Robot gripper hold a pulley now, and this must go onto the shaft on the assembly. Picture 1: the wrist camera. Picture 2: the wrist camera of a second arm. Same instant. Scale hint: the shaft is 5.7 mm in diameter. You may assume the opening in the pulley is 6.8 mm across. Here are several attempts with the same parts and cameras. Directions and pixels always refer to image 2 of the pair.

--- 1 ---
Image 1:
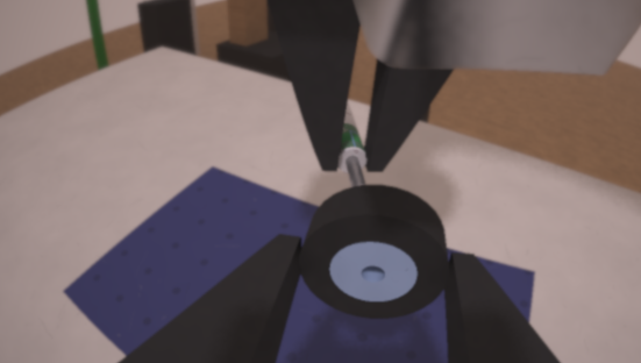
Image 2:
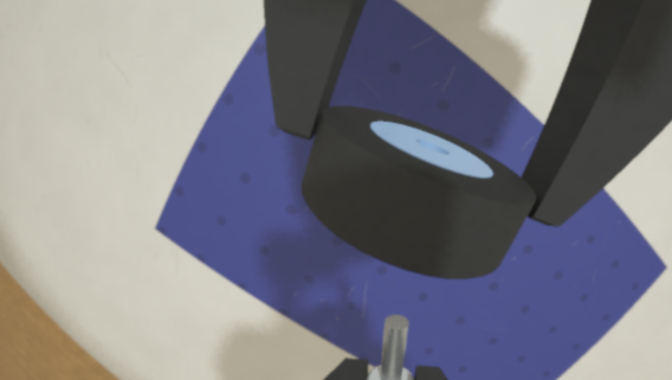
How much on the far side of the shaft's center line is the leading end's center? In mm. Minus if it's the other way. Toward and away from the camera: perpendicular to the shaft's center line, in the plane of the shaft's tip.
-1.2
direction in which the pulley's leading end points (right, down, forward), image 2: [-0.34, 0.83, 0.44]

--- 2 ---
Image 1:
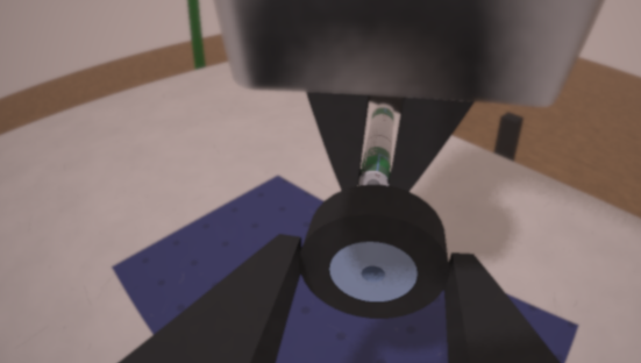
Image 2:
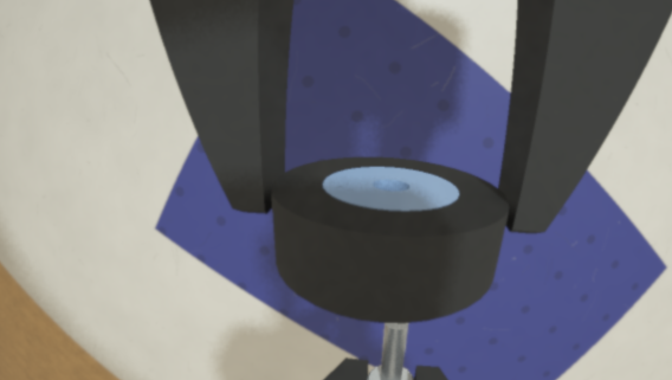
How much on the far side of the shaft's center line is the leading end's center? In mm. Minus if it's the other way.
-6.2
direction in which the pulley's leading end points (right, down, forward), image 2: [-0.08, 0.90, 0.42]

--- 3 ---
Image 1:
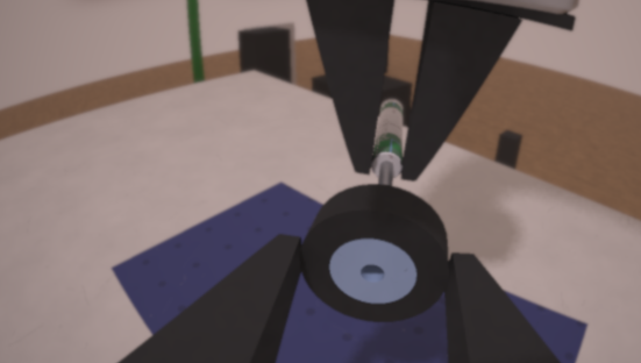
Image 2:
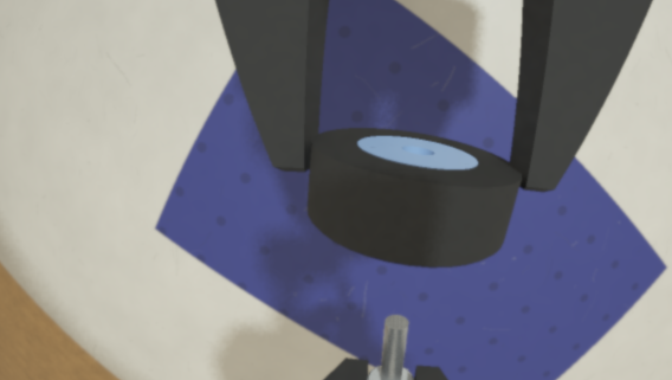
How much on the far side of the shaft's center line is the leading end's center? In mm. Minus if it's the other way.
+3.8
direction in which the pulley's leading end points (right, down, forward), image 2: [-0.14, 0.89, 0.43]

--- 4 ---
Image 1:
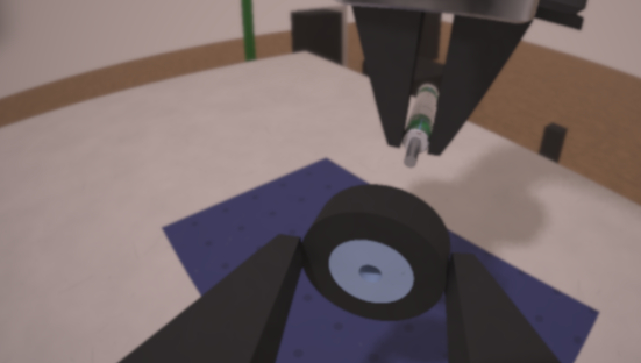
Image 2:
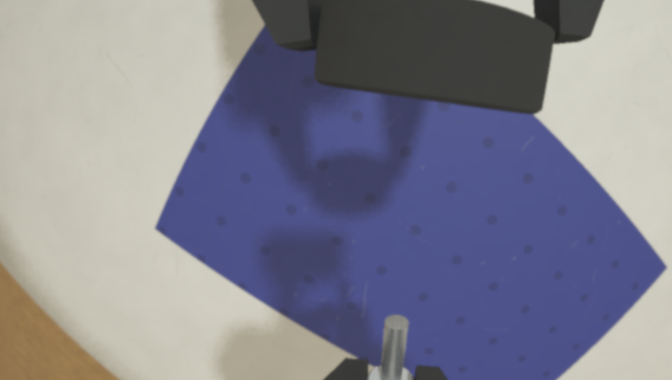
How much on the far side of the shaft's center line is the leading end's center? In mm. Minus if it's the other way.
+1.2
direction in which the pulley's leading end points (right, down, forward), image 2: [-0.11, 0.90, 0.42]

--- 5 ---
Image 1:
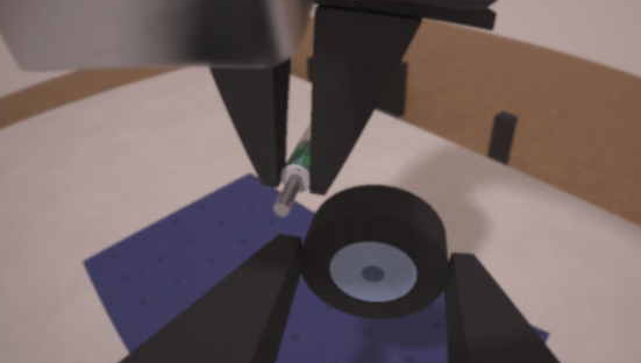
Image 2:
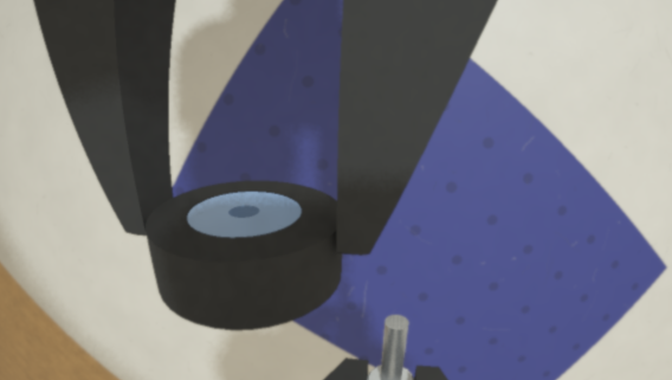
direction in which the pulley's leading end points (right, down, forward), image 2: [-0.10, 0.90, 0.42]
